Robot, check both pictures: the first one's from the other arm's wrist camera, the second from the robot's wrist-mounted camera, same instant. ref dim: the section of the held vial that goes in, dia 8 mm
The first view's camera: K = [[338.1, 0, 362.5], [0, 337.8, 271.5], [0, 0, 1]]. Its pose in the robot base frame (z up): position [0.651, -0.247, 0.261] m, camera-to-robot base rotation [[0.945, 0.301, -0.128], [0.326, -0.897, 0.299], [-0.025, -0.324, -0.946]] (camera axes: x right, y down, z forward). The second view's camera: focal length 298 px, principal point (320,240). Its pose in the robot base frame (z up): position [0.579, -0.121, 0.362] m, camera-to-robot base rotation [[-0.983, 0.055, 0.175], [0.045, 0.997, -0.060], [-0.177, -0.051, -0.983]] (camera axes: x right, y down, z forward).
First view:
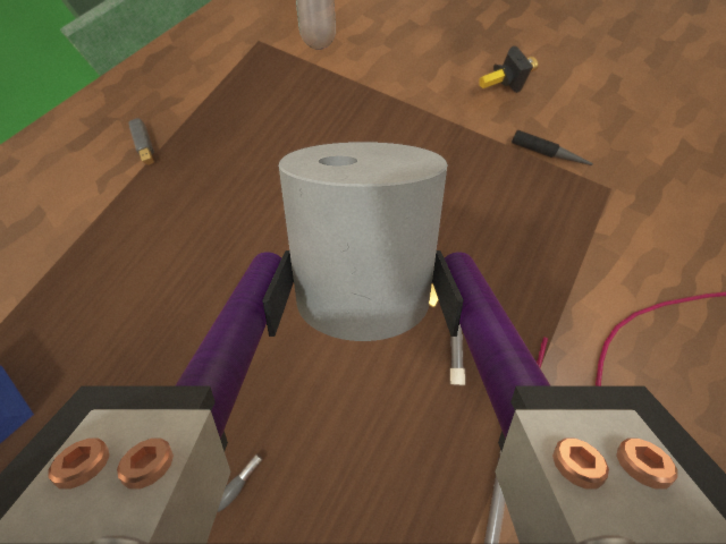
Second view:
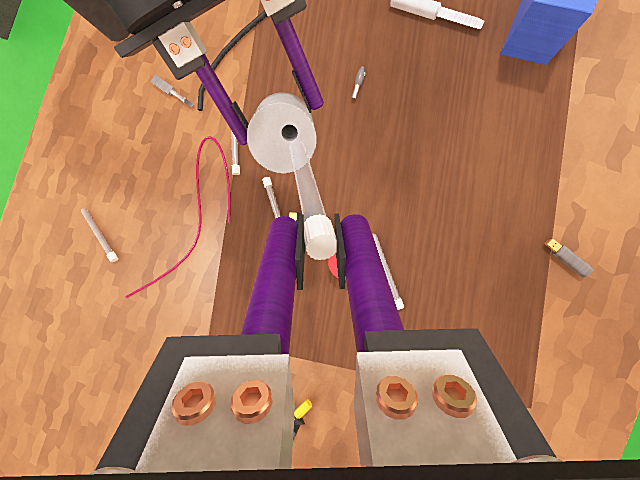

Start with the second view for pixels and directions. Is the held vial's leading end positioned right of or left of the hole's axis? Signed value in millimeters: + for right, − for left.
3.9
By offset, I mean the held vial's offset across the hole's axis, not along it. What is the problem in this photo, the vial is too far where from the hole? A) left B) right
B
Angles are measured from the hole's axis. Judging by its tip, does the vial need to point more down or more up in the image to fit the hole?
down
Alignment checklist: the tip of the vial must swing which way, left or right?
right
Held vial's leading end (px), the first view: (319,49)
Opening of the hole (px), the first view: (338,160)
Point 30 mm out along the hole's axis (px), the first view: (332,12)
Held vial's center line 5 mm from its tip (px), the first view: (316,21)
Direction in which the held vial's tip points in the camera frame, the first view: [0.04, 0.89, 0.45]
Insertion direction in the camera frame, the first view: [0.00, 0.85, 0.53]
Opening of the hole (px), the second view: (289,132)
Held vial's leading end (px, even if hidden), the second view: (296,144)
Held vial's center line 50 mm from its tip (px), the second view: (306,185)
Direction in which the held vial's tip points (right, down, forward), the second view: [-0.15, -0.60, 0.79]
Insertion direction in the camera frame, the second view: [-0.07, -0.55, 0.83]
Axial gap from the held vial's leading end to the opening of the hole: 23.7 mm
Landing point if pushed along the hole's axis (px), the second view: (296,133)
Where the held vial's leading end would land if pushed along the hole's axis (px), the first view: (325,158)
